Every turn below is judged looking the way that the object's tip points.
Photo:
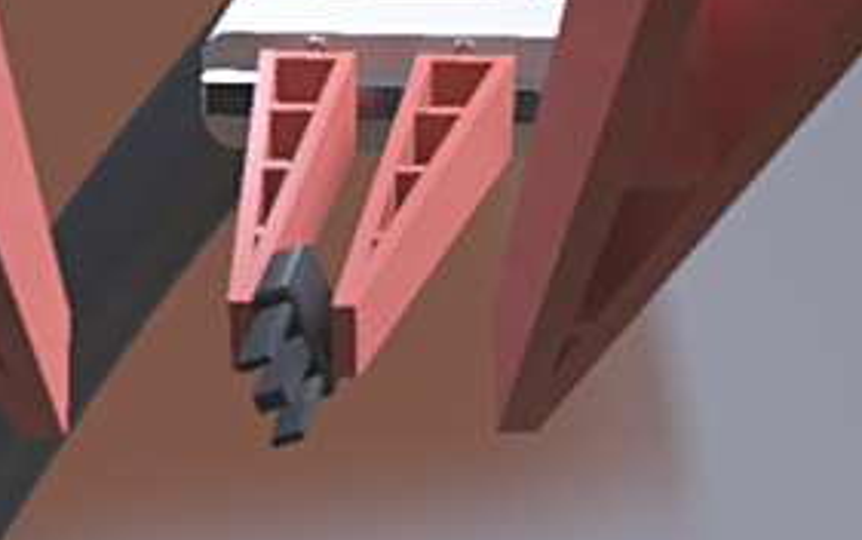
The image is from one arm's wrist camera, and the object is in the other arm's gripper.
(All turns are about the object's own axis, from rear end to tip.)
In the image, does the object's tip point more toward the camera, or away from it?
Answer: Toward

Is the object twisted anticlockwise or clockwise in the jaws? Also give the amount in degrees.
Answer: Clockwise, 21°
